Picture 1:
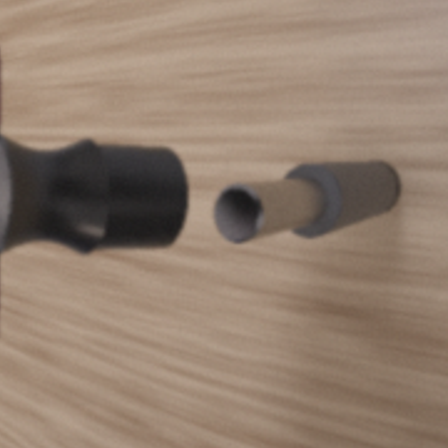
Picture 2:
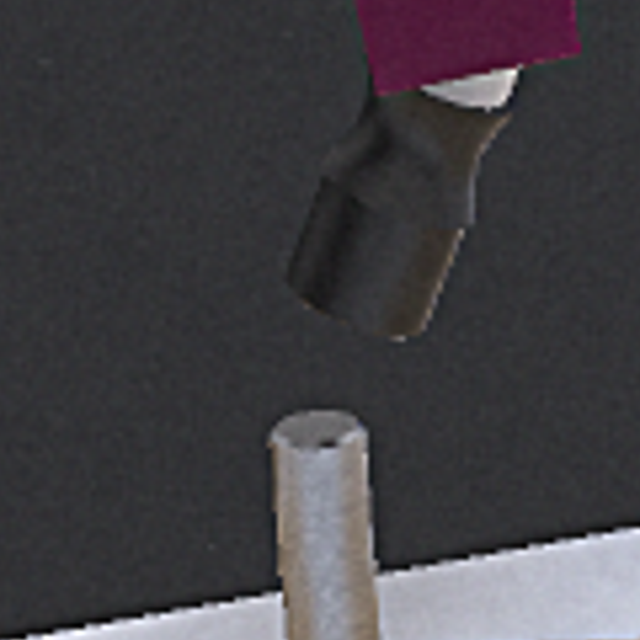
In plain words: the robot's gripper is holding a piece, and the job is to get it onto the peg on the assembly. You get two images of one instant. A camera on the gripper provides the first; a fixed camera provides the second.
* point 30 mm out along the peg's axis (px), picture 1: (133, 229)
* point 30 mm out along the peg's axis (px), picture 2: (296, 168)
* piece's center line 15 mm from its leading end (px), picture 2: (402, 180)
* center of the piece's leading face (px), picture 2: (354, 301)
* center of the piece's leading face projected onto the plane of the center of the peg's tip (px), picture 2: (364, 434)
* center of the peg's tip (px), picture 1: (235, 213)
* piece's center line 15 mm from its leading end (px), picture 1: (77, 196)
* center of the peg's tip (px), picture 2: (316, 426)
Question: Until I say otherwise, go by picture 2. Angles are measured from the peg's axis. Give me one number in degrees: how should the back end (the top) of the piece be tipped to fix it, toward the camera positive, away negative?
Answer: -3°
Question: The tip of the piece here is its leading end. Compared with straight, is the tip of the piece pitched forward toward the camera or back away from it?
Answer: The tip is pitched back away from the camera.
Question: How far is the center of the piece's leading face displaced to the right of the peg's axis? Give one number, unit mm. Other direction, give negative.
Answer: 5
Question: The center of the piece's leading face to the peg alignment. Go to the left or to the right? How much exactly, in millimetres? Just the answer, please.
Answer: 5 mm left
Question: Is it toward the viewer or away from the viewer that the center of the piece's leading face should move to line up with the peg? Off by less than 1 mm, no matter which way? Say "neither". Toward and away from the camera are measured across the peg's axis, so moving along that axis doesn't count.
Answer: away
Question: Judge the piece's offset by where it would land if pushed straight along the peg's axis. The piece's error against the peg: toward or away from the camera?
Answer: Toward
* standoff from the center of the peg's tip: 16 mm
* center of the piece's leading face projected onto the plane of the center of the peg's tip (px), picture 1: (211, 193)
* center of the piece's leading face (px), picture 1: (163, 197)
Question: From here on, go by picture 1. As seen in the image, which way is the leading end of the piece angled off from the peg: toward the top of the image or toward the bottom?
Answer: bottom
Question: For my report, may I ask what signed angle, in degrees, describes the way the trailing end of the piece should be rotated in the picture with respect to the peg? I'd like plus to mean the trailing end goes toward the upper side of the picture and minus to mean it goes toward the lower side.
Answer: -6°
